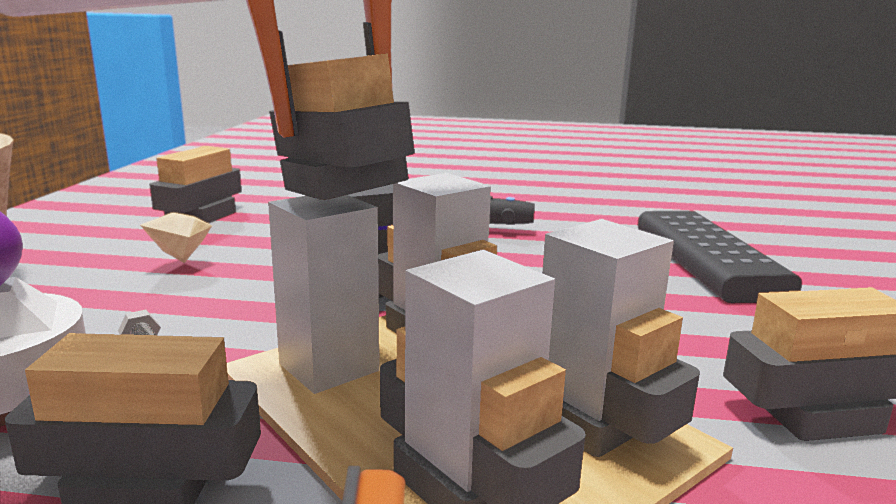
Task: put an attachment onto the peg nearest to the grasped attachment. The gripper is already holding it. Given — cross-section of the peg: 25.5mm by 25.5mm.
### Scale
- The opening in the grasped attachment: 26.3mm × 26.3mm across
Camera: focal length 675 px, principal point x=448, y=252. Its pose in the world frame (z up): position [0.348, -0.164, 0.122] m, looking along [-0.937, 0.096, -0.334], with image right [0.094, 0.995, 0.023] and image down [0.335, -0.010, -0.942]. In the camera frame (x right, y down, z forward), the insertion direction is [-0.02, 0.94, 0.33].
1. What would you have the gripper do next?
Swing the attachment's top 7 deg right and 4 deg to the near side, pivoting on its leading end. Twist it 4 deg counterclockwise, as seen from its top. Move the attachment 8 mm left and 3 mm to the near side. Then push it straight on.
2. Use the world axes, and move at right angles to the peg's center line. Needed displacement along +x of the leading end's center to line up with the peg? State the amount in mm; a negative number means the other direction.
4
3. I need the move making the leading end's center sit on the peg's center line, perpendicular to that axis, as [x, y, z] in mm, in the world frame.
[3.8, -7.5, 0.0]
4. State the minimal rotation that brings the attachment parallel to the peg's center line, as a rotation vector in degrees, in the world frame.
[-7, 3, 0]
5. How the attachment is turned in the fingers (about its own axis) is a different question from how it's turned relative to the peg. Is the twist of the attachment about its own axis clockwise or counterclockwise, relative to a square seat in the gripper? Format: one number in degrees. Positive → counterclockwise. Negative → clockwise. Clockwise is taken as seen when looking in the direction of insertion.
16
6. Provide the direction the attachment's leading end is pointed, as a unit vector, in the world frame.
[0.05, 0.13, -0.99]
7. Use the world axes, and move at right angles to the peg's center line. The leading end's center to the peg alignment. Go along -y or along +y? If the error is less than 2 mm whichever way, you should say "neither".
-y
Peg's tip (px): x=322, y=204
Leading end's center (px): x=346, y=184
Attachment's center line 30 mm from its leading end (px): x=331, y=91
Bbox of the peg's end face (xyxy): [267, 190, 377, 220]
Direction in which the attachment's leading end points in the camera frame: [0.11, 0.95, 0.29]
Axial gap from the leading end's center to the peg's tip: 5 mm
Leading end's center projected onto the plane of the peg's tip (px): x=346, y=201
